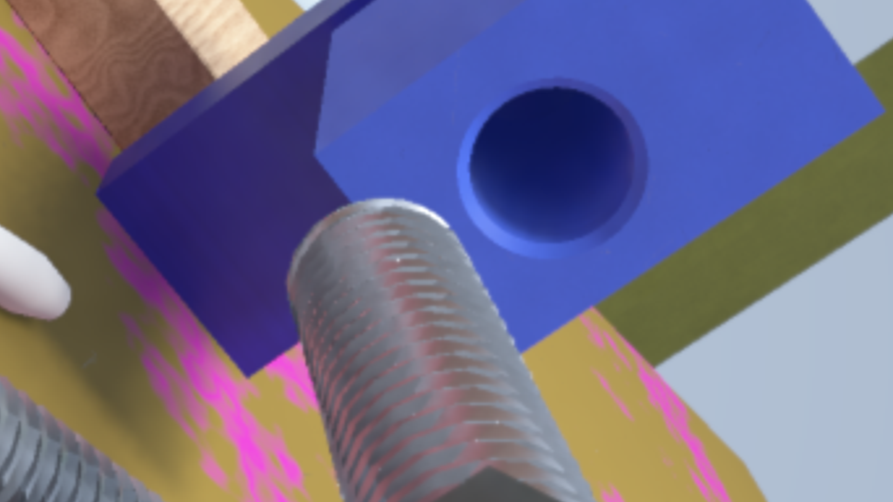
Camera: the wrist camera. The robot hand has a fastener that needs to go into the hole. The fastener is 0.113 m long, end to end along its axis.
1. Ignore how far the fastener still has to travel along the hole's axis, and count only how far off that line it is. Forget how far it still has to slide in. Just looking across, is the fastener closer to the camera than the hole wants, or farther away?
closer

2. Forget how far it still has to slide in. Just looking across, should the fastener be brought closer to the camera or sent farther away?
farther away

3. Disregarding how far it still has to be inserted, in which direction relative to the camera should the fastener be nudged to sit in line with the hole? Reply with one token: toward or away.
away

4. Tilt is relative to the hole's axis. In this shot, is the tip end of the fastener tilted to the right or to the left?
It's tilted to the left.

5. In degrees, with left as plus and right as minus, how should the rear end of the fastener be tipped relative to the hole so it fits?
+9°

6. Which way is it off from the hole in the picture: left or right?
Left

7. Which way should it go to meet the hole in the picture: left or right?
Right

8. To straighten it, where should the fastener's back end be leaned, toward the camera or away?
It should be leaned toward the camera.
